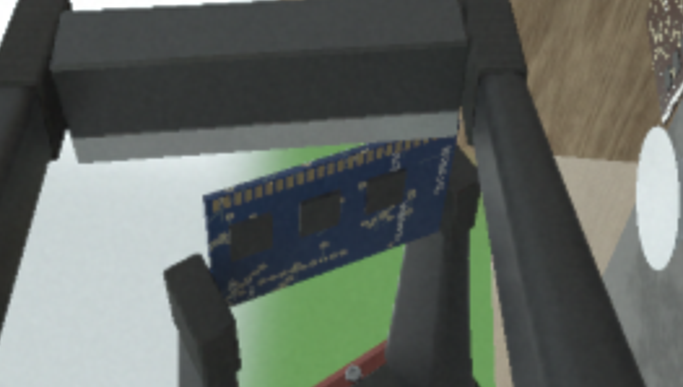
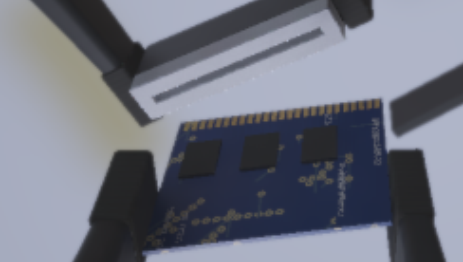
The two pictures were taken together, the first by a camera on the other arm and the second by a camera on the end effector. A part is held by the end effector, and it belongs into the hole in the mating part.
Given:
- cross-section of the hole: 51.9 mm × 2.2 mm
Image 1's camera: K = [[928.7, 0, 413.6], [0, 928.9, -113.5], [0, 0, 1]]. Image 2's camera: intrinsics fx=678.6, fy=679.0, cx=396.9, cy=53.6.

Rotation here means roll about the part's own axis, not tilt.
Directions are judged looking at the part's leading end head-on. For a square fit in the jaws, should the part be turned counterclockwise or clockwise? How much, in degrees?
counterclockwise, 10 degrees

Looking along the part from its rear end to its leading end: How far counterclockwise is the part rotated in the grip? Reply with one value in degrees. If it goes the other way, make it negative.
10
